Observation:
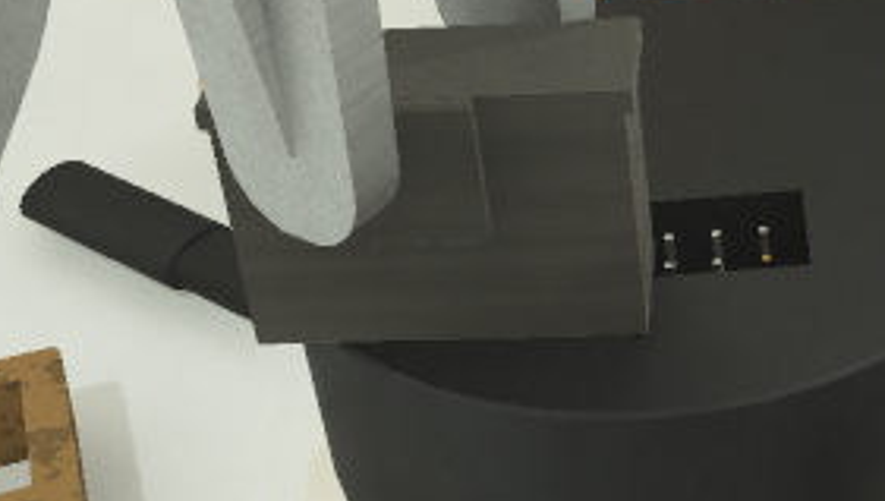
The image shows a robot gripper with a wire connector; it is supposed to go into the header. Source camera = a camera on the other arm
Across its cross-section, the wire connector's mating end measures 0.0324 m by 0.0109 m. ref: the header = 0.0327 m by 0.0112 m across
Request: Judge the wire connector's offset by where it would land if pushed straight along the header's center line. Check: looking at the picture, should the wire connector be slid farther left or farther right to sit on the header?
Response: Farther right
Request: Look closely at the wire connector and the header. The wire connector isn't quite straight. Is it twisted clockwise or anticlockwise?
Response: clockwise
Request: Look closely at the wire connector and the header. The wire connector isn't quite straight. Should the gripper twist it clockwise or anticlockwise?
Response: anticlockwise
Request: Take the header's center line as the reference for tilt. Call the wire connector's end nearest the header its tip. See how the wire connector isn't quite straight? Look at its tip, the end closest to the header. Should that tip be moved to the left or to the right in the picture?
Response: Right
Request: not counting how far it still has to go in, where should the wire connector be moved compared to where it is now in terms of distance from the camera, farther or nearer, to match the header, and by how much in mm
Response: farther, 5.3 mm
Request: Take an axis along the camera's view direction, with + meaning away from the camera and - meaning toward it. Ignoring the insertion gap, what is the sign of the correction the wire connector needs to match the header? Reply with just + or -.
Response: +
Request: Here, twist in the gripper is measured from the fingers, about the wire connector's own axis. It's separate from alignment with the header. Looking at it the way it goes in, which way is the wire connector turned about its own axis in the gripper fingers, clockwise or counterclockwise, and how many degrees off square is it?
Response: 31° counterclockwise
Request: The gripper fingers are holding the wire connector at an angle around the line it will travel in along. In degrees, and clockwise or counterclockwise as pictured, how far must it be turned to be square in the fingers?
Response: 31 degrees, clockwise
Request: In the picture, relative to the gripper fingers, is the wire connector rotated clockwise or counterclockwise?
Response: It's rotated counterclockwise.
